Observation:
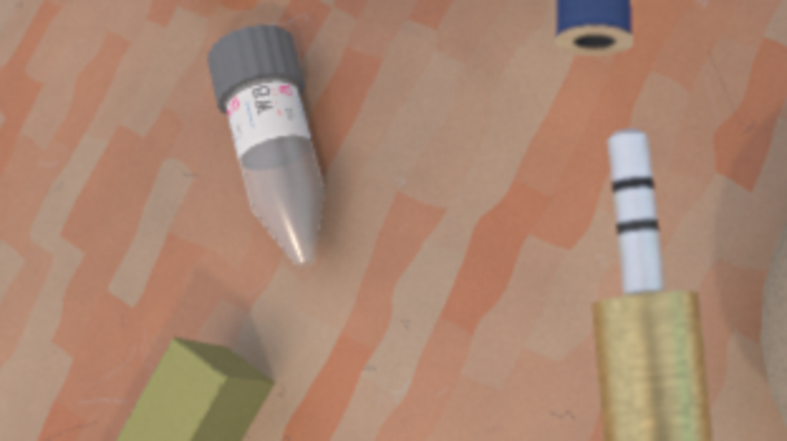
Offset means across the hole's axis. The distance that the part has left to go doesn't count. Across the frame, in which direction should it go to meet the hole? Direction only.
left
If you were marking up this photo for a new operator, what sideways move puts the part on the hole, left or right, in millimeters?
Left, 3 mm
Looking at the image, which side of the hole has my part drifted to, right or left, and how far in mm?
Right, 3 mm
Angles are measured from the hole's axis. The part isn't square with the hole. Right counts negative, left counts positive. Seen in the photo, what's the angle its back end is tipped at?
-5°
